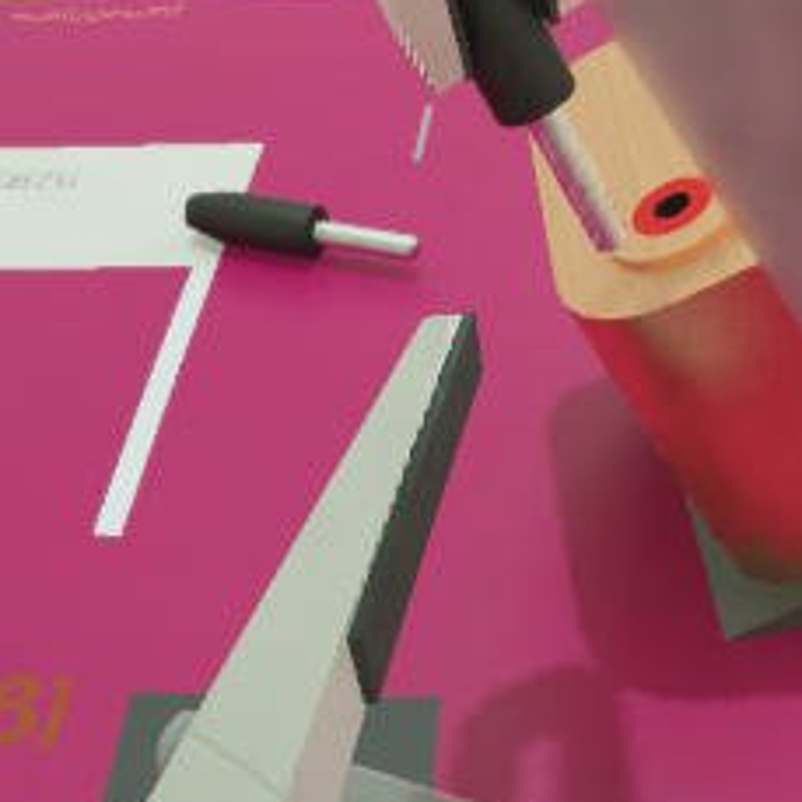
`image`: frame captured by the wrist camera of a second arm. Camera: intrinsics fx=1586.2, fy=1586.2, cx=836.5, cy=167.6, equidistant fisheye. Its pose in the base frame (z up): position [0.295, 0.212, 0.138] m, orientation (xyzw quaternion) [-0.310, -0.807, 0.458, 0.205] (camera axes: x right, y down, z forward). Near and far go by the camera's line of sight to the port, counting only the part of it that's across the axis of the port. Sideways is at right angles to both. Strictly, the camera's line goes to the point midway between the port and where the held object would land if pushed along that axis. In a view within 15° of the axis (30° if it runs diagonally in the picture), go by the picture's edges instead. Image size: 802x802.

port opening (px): (671, 206)
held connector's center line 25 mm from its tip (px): (504, 41)
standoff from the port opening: 3.2 mm
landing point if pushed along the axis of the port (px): (628, 267)
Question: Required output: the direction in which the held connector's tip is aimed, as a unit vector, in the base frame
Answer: [-0.31, 0.26, -0.91]
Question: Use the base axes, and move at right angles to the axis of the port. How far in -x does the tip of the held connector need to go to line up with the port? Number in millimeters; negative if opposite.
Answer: +8.5
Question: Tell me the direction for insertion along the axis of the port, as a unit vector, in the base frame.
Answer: [-0.36, 0.20, -0.91]
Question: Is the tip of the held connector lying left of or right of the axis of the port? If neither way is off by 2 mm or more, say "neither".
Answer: left
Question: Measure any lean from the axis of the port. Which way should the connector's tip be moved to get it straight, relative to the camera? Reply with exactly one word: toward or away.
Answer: away
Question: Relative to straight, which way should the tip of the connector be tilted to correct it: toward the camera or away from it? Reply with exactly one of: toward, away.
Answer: away
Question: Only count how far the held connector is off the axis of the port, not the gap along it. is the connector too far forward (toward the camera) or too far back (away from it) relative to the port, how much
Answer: too far forward, 6.3 mm
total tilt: 4°
